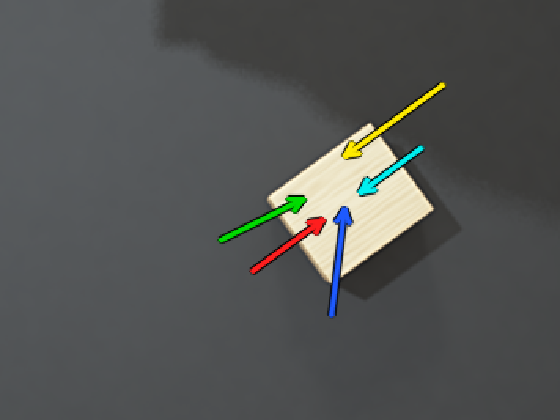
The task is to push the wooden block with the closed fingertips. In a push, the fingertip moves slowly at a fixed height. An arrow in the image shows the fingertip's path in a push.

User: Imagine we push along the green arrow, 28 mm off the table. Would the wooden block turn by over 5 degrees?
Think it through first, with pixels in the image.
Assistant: The push goes from (220, 240) to (302, 199).
In the image, it goes mostly right.
The center of mass is at (346, 204).
The push's line passes above the center of mass.
Pushing right, above the center of mass, turns it clockwise.
Answer: Yes.
